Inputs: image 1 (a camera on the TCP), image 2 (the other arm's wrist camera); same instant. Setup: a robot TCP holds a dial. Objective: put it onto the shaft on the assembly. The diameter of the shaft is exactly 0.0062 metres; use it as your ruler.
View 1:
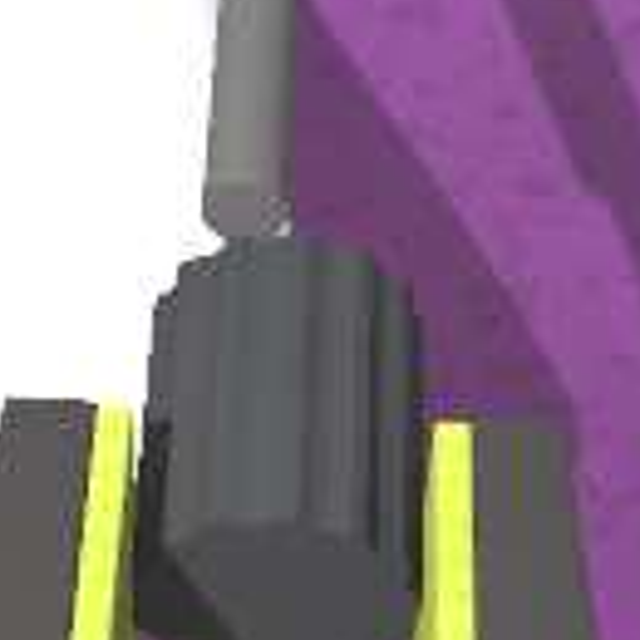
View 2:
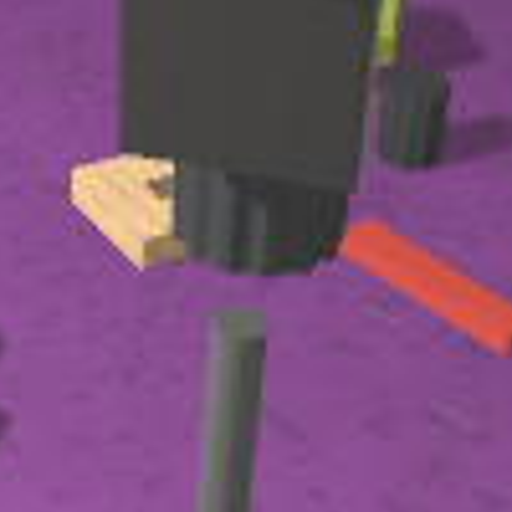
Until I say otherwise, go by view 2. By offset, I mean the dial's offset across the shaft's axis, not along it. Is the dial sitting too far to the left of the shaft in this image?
No
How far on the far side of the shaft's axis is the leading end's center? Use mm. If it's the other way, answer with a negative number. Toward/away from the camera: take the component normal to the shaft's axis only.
3.3
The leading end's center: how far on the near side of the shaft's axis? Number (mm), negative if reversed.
-3.3
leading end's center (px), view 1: (288, 323)
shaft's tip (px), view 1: (244, 213)
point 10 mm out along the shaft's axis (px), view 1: (237, 319)
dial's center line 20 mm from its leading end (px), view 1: (277, 563)
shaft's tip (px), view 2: (239, 321)
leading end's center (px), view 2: (257, 229)
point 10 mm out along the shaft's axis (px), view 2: (246, 244)
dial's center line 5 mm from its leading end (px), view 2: (261, 189)
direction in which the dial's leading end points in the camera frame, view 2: [-0.03, 0.79, 0.61]
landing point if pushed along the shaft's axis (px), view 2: (250, 304)
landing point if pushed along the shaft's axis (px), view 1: (292, 220)
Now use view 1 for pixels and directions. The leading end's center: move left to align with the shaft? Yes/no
yes
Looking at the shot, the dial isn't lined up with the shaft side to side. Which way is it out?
Right
